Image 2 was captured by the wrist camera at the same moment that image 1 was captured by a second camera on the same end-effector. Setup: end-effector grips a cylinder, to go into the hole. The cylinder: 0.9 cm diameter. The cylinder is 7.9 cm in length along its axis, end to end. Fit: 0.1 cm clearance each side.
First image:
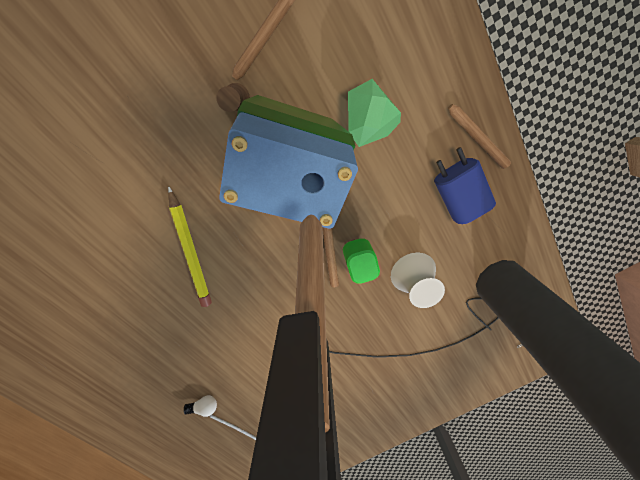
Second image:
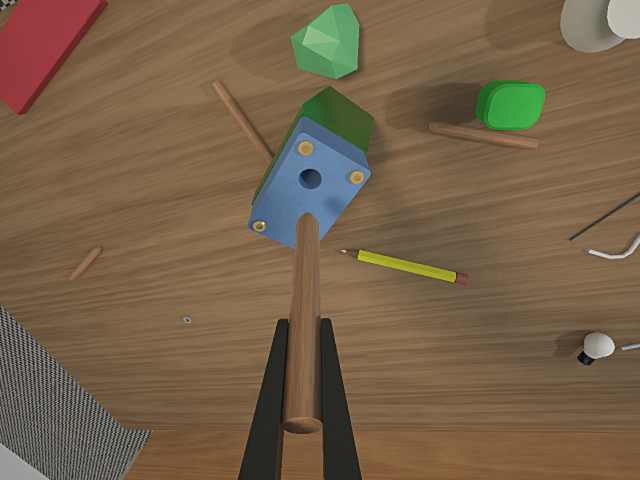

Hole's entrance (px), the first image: (312, 183)
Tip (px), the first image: (311, 219)
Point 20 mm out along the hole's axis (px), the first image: (312, 205)
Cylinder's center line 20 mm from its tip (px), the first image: (310, 251)
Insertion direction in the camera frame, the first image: [-0.02, -0.63, 0.78]
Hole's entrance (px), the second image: (310, 179)
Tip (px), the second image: (307, 217)
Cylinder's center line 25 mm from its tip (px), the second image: (306, 258)
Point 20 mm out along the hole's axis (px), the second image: (310, 201)
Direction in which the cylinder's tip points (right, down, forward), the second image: [-0.01, -0.63, 0.78]
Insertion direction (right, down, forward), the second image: [-0.02, -0.62, 0.78]
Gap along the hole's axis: 31.4 mm
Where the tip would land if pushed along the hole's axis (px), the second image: (308, 180)
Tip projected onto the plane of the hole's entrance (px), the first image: (311, 182)
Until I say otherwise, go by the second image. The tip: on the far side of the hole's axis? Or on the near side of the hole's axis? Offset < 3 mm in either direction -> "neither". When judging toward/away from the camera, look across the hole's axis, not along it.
neither
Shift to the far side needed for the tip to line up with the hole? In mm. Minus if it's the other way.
-0.5
